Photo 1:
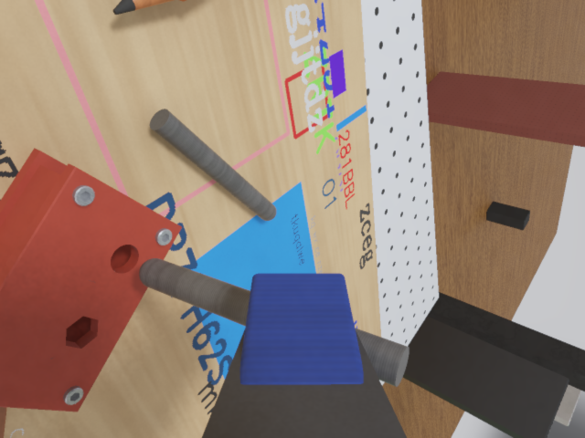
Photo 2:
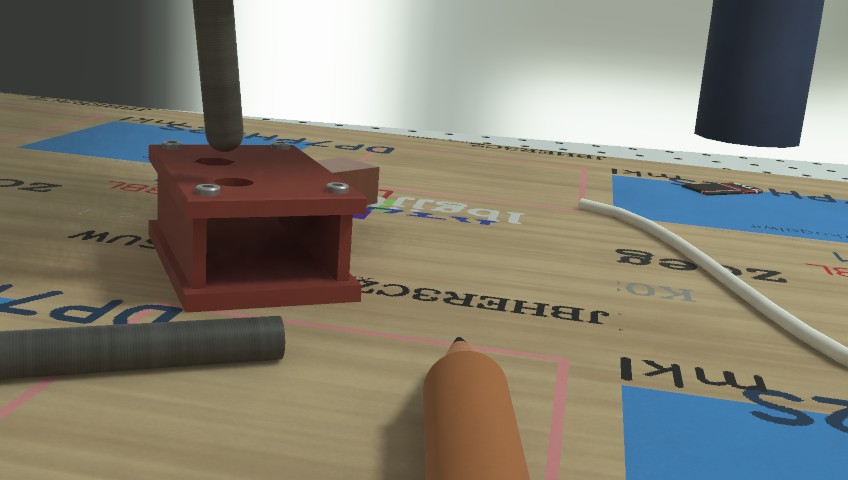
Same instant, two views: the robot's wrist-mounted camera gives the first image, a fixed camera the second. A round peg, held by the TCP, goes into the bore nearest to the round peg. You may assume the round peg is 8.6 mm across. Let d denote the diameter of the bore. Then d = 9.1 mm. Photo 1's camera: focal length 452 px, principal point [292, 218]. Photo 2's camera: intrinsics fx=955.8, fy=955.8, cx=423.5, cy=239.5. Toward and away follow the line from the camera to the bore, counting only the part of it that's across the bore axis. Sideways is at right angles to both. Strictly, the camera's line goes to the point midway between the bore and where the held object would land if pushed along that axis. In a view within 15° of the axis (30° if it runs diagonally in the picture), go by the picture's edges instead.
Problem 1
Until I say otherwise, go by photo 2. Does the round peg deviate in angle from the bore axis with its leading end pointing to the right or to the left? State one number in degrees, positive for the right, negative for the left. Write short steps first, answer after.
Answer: Leading end at [226, 150]
30 mm back along its center line: [214, 20]
If it were straight, that would be at [229, 17]
The difference has a component of 14.0 px to the left
At about 4.66 px/mm, that's 14.0 / 4.66 = 3.0 mm
Its rear end leans asin(3.0 / 30) = 6° that way, so its leading end points to the right
Answer: 6

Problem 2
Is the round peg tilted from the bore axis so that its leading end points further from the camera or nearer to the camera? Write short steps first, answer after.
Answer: If it were straight, the round peg would be seen about 79° from end-on
It's seen about 71° from end-on
Its rear end leans 79 - 71 = 8° nearer to the camera, so its leading end points further from the camera
Answer: further

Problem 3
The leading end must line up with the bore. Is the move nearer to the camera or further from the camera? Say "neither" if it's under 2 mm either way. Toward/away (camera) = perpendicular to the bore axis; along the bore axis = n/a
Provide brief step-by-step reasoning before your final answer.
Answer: Photo 2: leading end at [226, 150], bore at [233, 182]
Photo 1: leading end at [144, 269], bore at [125, 259]
Let g be the gap along the axis, d the offset away from photo 2's camera, and s the offset to the right in photo 2
s ≈ -1.9 mm
In photo 2 it looks 7.2 mm out along the axis: 0.98 g + 0.22 d = 7.2
In photo 1 it looks -0.4 mm across the axis (down is positive): 1.0 d - 0.07 s = -0.4
Solving: g = 7.5 mm, d = -0.5 mm
Answer: neither

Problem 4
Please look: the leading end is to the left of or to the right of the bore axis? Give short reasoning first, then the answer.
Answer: Leading end at [226, 150], bore at [233, 182]
Gap along the axis ≈ 7.5 mm
Pushed straight in, it lands at [225, 182]
Its miss has a component of 8.3 px to the left
Scale that way ≈ 4.38 px/mm
Offset = 8.3 / 4.38 = 1.9 mm
Answer: left
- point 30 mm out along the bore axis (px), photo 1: [187, 298]
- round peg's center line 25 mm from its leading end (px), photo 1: [211, 294]
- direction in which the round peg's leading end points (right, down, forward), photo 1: [-0.86, -0.22, 0.46]
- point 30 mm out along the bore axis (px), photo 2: [236, 51]
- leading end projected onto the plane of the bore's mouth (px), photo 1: [130, 260]
